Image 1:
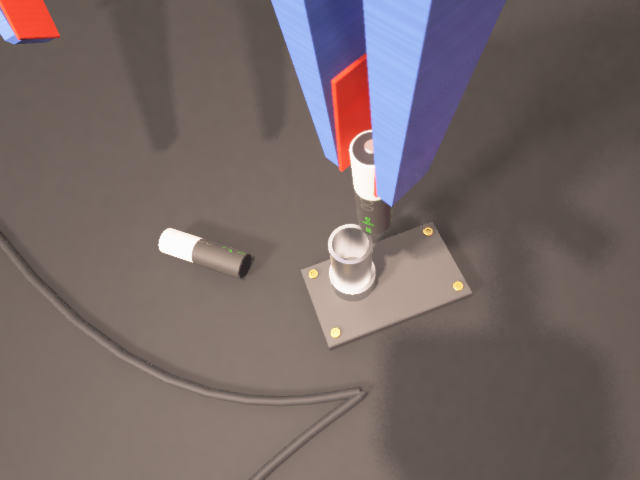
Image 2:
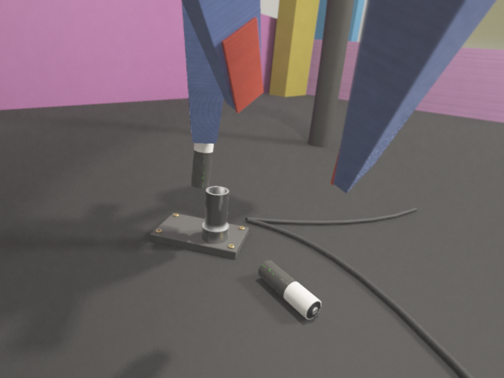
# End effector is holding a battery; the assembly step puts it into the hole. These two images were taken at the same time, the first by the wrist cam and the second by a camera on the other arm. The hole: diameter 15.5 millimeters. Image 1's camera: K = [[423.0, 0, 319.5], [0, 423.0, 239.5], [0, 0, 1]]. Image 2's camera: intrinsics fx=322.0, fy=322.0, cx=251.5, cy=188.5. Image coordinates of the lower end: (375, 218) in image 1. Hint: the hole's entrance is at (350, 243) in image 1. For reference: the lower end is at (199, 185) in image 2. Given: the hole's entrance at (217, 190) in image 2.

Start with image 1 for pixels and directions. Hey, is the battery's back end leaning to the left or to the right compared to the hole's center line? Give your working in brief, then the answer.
Lower end at (375, 218)
50 mm back along its center line: (372, 147)
If it were straight, that would be at (378, 141)
The difference has a component of 6.2 px to the left
At about 3.21 px/mm, that's 6.2 / 3.21 = 1.9 mm
Its back end leans asin(1.9 / 50) = 2° that way, so its lower end points to the right
Answer: left
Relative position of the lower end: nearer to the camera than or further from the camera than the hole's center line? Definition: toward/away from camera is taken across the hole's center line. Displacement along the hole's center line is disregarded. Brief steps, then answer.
Image 1: lower end at (375, 218), hole at (350, 243)
Image 2: lower end at (199, 185), hole at (217, 190)
Let g be the gap along the axis, d the offset away from image 1's camera, and s the offset to the right in image 1
s ≈ 10.5 mm
In image 1 it looks 9.6 mm out along the axis: 0.44 g + 0.9 d - 0.06 s = 9.6
In image 2 it looks 3.5 mm out along the axis: 0.92 g - 0.29 d + 0.25 s = 3.5
Solving: g = 3.9 mm, d = 9.4 mm
Answer: further
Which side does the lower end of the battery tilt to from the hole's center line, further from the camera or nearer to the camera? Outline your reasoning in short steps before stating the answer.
Lower end at (375, 218)
50 mm back along its center line: (372, 147)
If it were straight, that would be at (378, 141)
The difference has a component of 6.3 px nearer to the camera
At about 2.53 px/mm, that's 6.3 / 2.53 = 2.5 mm
Its back end leans asin(2.5 / 50) = 3° that way, so its lower end points further from the camera
Answer: further
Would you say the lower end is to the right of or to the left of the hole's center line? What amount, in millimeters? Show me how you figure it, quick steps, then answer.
Lower end at (375, 218), hole at (350, 243)
Gap along the axis ≈ 4.0 mm
Pushed straight in, it lands at (374, 223)
Its miss has a component of 24.8 px to the right
Scale that way ≈ 2.36 px/mm
Offset = 24.8 / 2.36 = 10.5 mm
Answer: right, 10.5 mm
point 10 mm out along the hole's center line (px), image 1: (349, 232)
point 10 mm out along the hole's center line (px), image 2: (218, 179)
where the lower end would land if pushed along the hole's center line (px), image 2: (199, 189)
